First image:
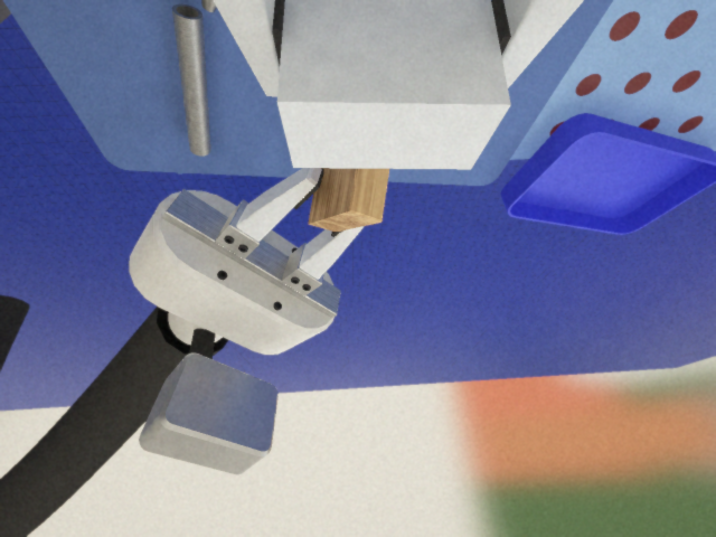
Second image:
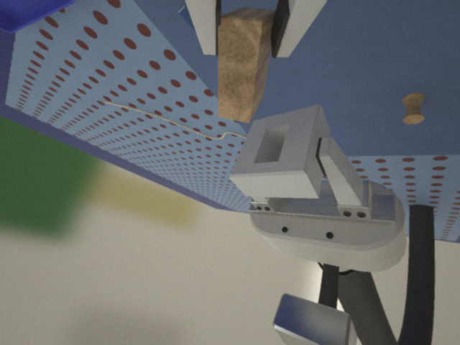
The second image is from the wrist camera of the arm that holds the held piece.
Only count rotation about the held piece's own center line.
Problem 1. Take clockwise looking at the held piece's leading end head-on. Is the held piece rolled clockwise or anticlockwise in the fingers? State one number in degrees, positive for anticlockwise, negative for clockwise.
20
